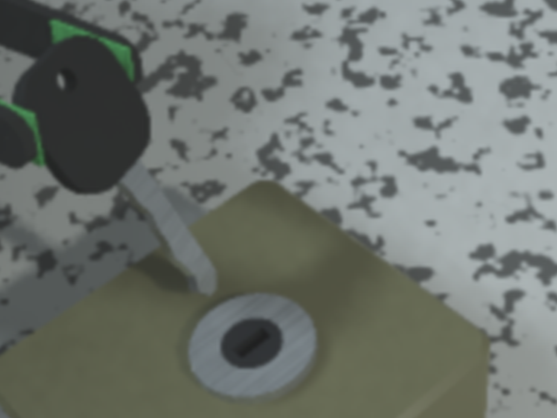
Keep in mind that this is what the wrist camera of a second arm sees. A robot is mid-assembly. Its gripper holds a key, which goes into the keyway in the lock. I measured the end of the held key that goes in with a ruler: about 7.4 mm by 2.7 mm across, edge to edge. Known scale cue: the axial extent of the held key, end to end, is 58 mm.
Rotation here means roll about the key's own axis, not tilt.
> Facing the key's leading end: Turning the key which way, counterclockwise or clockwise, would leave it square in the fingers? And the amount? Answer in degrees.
clockwise, 2°
